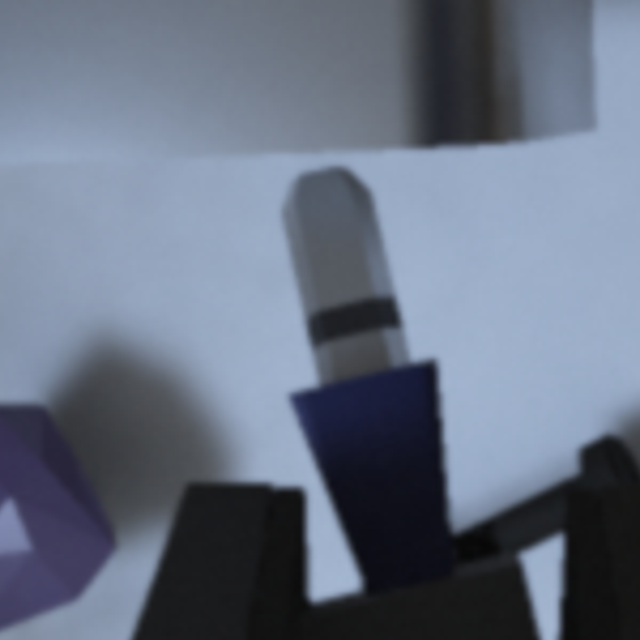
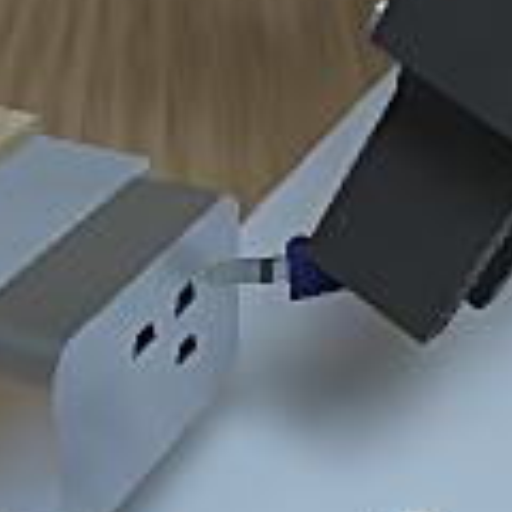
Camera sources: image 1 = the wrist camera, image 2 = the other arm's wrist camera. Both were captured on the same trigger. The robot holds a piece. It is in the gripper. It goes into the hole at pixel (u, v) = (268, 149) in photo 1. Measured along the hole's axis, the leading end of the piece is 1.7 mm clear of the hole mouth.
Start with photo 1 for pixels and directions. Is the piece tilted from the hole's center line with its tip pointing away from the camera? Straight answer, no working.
yes

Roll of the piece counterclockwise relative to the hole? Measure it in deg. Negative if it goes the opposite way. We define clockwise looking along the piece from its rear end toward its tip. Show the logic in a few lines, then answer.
Across its tip, its midline runs from (289, 179) to (347, 166)
Matched to the hole, that would run from (291, 181) to (345, 164)
So it's rolled about 17° clockwise
So: -17

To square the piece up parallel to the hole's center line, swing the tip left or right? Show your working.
Tip at (318, 173)
30 mm back along its center line: (419, 613)
If it were straight, that would be at (339, 601)
The difference has a component of 73.8 px right
At about 14.86 px/mm, that's 73.8 / 14.86 = 5.0 mm
Its rear end leans asin(5.0 / 30) = 10° that way, so its tip points left
So: right

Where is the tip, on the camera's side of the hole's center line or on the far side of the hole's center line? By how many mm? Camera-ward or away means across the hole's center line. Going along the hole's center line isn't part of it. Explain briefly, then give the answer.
Photo 1: tip at (318, 173), hole at (268, 149)
Photo 2: tip at (207, 272), hole at (185, 296)
Let g be the gap along the axis, d the offset away from photo 1's camera, and s the offset to the right in photo 1
s ≈ 3.4 mm
In photo 1 it looks 1.8 mm out along the axis: 1.0 g - 0.03 d = 1.8
In photo 2 it looks -4.7 mm across the axis (down is positive): 0.98 d - 0.22 s = -4.7
Solving: g = 1.7 mm, d = -4.0 mm
So: 4.0 mm to the camera's side
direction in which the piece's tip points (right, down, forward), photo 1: [-0.23, -0.96, 0.18]
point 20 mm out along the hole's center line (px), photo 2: (298, 325)
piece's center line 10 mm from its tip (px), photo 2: (267, 269)
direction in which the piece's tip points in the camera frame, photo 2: [-0.95, 0.03, 0.32]
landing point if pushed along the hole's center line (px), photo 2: (198, 270)
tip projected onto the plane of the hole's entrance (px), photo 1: (317, 148)

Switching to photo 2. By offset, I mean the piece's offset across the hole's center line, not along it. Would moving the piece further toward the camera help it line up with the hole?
Yes

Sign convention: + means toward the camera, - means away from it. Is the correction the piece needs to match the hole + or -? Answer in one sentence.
The correction is +.

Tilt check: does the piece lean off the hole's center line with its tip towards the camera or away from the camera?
towards
